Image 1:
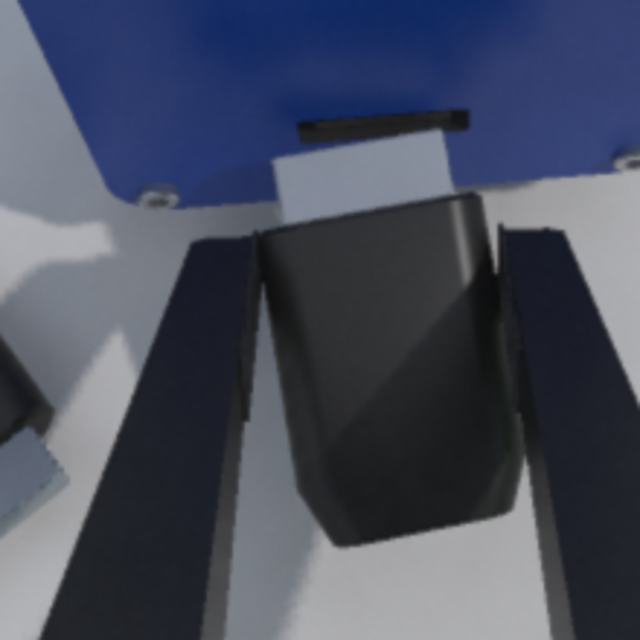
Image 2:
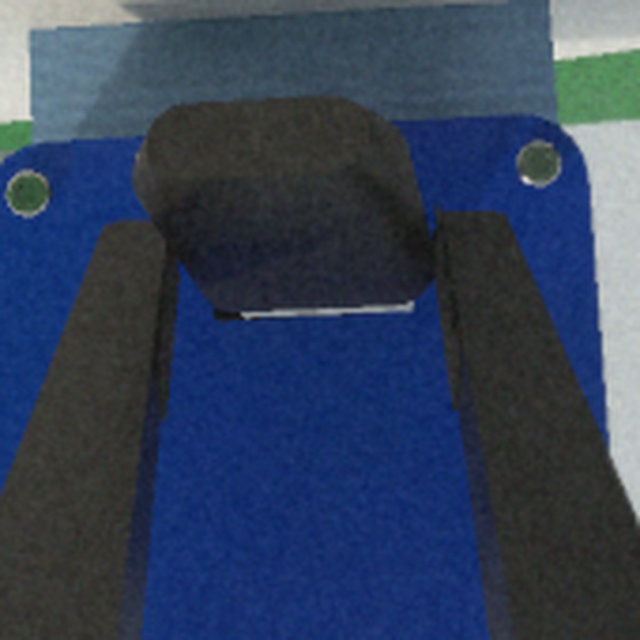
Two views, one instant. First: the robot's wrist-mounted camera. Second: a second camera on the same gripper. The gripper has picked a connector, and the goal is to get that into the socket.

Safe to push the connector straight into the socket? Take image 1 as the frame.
Not yet. Swing the connector's back end 6° left and 23° to the near side, pivoting on its leading end. Shift the connector 3.1 mm right. Then push it straight in.
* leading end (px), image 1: [356, 144]
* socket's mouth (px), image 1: [384, 126]
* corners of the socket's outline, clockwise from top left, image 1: [295, 121], [470, 107], [469, 130], [300, 144]
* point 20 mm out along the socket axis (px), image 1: [397, 301]
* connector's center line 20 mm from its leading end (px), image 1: [389, 330]
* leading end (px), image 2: [327, 290]
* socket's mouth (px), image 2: [299, 290]
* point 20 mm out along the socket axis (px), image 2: [289, 304]
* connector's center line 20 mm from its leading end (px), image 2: [296, 223]
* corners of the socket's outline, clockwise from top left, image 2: [211, 269], [385, 258], [388, 311], [213, 321]
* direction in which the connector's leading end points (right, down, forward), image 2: [0.13, 0.49, 0.86]
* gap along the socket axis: 2.0 mm
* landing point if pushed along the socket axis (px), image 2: [328, 289]
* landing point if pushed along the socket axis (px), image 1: [355, 128]
